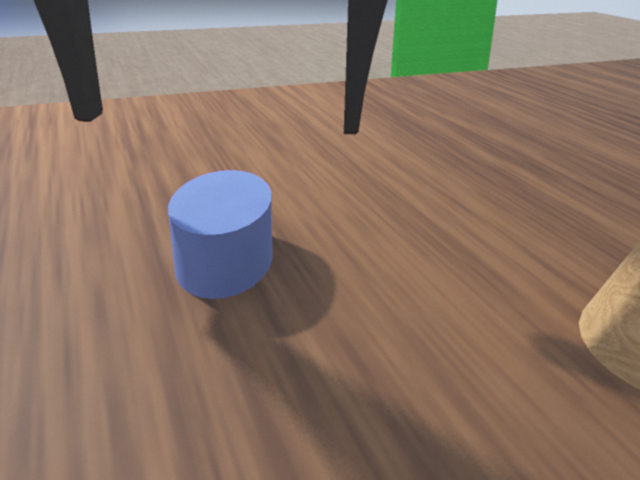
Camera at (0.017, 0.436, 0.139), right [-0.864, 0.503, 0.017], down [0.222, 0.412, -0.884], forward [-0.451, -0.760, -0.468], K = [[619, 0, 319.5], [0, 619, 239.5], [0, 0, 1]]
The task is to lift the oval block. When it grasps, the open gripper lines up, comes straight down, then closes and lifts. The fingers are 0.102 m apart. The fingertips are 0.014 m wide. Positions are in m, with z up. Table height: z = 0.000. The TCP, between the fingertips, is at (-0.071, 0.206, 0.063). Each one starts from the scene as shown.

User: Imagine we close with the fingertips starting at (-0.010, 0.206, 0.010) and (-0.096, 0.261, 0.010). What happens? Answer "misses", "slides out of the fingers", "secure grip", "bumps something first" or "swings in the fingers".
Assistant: slides out of the fingers

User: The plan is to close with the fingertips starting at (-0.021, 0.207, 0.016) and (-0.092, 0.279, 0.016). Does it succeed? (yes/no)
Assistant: no

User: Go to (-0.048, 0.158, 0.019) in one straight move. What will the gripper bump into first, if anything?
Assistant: The oval block

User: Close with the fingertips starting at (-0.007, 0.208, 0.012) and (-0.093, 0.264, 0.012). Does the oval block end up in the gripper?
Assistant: No

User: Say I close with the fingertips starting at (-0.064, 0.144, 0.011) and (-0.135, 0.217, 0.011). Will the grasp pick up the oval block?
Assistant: No

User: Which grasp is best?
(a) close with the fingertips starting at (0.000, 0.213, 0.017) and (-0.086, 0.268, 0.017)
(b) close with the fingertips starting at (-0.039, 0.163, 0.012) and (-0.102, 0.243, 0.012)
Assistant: (b)

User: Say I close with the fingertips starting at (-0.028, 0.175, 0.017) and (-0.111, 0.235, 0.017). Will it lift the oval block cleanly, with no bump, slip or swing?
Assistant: Yes

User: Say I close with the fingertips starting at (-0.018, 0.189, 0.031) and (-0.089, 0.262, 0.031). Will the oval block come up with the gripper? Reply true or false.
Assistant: false

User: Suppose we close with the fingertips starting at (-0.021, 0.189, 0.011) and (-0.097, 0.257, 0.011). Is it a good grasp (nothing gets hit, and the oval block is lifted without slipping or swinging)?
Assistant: Yes.

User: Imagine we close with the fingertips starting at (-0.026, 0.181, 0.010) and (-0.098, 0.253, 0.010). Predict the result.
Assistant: It's held firmly, and lifts cleanly.

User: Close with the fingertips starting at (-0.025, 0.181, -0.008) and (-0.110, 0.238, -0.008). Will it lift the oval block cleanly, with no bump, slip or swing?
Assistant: No
